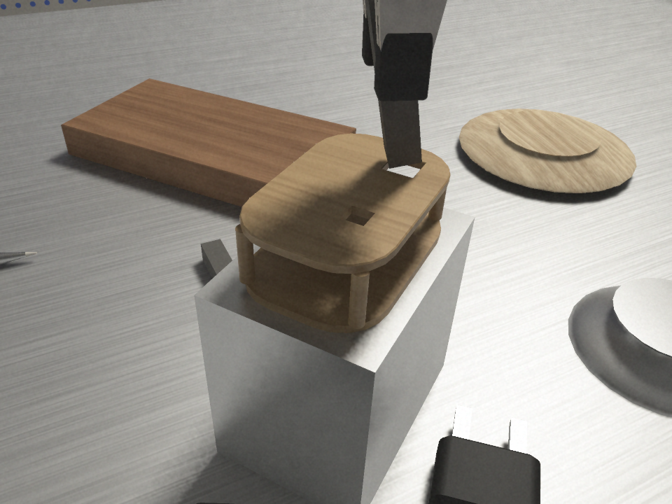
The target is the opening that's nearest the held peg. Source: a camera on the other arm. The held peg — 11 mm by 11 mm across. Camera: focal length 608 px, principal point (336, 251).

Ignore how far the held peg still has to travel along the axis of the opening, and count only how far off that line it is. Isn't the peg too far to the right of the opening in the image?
No
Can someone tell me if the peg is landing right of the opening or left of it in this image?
It's landing left of it.
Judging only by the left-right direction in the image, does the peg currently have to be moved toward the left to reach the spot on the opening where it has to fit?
No
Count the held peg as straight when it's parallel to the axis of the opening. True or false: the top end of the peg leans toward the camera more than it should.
True
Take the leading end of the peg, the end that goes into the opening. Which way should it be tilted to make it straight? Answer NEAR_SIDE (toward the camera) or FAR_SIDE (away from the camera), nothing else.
NEAR_SIDE
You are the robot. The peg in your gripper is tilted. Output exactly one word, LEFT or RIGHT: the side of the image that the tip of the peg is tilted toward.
RIGHT
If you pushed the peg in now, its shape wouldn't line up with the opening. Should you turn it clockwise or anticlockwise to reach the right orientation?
Turn it clockwise.
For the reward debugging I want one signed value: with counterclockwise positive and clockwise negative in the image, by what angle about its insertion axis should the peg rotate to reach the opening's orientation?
-34°
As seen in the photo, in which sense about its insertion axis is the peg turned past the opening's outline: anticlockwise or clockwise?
anticlockwise
